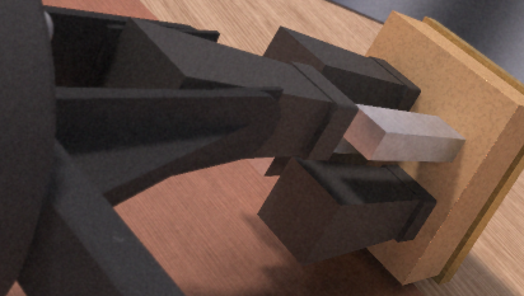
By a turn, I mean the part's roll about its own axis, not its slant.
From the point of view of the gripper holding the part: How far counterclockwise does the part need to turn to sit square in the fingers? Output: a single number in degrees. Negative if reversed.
0
